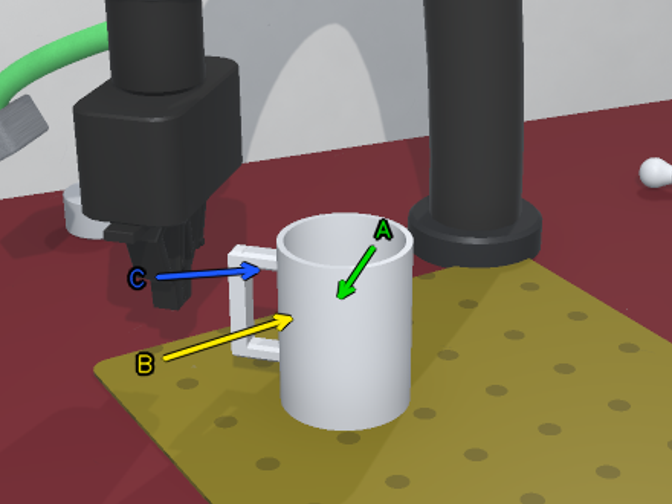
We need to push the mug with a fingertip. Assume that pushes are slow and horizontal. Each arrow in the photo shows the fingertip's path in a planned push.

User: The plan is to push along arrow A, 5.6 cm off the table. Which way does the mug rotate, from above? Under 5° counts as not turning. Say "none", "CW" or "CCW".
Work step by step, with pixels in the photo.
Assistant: The push goes from [372, 248] to [340, 296].
In the photo, it goes mostly down.
The center of mass is at [333, 328]. Projected to the push's height, it's at [333, 304].
The push's line passes through the center of mass.
Pushing down, through the center of mass, slides it with almost no turn.
Answer: none
